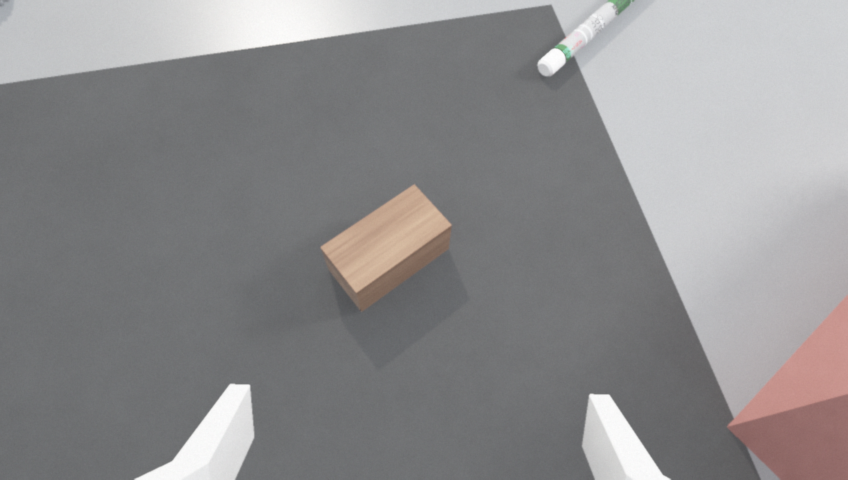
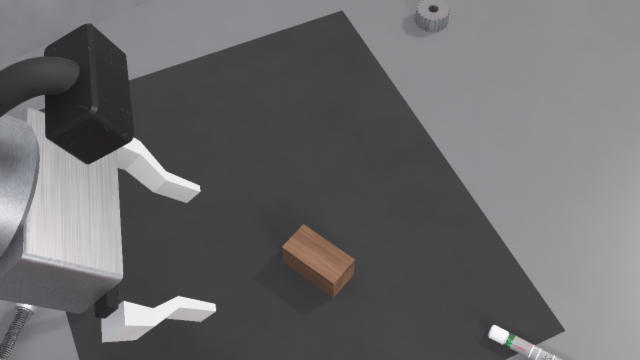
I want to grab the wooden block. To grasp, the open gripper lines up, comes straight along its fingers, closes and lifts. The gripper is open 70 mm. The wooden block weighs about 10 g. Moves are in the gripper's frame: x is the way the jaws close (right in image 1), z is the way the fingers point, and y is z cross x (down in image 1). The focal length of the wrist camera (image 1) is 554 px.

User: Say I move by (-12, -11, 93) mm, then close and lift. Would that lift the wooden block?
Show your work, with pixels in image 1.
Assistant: Open fingertips: (294, 226) and (487, 231)
Their height above the table: 12 mm
Way in: clear.
The fingers overlap it by 17 mm from their tips.
Width at the pads: 44 mm
Once gripped, the pads press on it head-on.
Weight: about 10 g
Center of mass: (388, 248)
The pads can hold that.
Answer: Yes

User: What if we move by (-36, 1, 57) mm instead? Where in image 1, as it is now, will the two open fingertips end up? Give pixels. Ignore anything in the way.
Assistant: (190, 297) and (417, 303)

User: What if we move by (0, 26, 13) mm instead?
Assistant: (275, 467) and (559, 475)

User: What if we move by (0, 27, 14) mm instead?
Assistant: (276, 467) and (557, 475)

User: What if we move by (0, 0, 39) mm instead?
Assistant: (294, 325) and (548, 332)

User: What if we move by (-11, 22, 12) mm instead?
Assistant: (229, 455) and (517, 463)
